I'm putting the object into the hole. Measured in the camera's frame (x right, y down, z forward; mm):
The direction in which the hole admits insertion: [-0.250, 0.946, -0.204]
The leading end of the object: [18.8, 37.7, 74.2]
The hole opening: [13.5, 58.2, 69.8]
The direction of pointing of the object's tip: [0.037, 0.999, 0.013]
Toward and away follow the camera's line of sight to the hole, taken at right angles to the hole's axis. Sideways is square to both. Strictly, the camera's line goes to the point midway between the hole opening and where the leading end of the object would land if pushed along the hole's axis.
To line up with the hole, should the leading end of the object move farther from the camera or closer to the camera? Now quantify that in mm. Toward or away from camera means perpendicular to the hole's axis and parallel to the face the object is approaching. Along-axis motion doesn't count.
0 mm

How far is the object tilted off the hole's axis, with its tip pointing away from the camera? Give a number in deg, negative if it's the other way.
17.4

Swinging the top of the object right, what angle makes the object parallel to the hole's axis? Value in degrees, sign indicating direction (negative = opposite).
11.9
